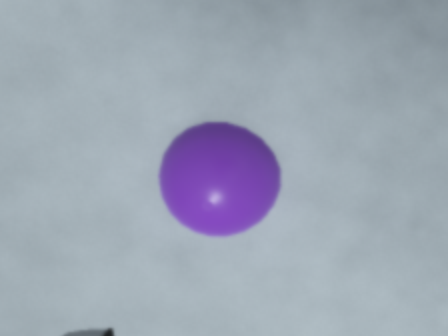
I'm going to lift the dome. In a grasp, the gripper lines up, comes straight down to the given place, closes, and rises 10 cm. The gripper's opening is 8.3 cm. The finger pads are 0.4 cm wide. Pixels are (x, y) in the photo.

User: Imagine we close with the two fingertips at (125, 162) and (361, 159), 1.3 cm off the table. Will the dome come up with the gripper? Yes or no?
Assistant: No
